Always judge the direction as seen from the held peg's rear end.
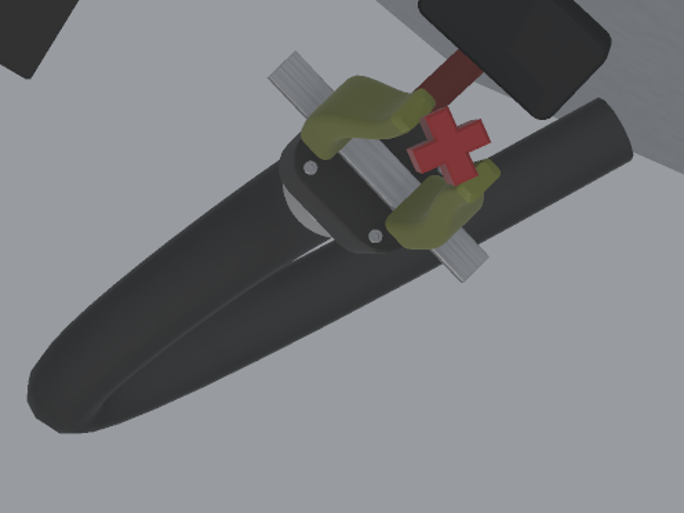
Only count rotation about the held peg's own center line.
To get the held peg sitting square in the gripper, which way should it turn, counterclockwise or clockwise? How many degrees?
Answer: Clockwise, 19 degrees
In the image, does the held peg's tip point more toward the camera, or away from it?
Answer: Toward
